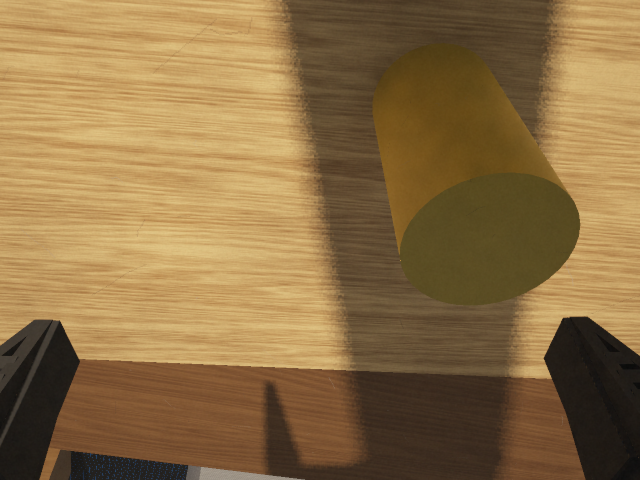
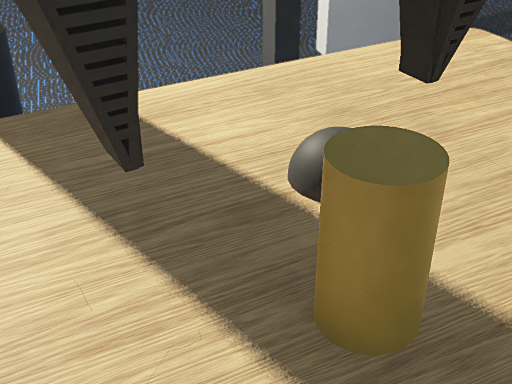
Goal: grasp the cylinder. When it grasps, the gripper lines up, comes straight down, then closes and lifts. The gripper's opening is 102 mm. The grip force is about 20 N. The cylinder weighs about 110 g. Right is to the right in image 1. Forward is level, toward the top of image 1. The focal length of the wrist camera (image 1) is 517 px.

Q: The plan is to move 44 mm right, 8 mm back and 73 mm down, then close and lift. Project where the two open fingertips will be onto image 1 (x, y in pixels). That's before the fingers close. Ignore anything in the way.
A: (290, 176) and (599, 175)

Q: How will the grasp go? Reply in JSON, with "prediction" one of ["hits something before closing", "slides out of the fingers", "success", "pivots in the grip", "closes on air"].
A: {"prediction": "success"}
